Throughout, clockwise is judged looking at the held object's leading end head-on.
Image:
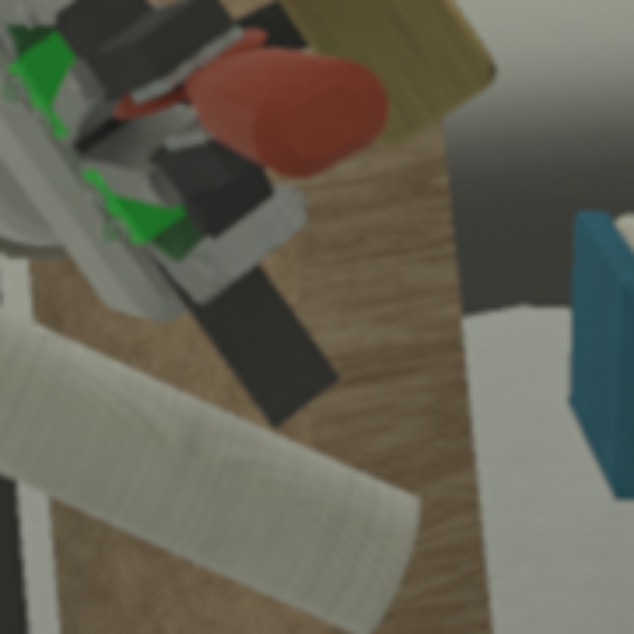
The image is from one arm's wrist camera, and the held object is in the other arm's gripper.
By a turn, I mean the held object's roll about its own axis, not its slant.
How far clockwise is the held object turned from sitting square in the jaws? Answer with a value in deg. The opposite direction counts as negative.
6.4
